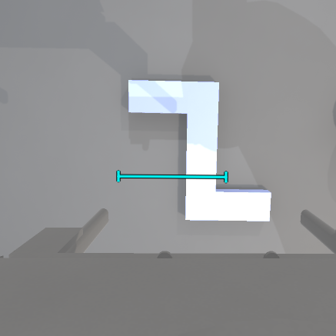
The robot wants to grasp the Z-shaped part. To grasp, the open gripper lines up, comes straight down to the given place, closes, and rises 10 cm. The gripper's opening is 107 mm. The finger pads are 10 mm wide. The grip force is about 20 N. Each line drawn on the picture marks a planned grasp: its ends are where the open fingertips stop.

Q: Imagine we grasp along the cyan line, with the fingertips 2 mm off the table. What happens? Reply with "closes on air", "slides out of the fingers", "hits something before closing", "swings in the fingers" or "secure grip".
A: secure grip
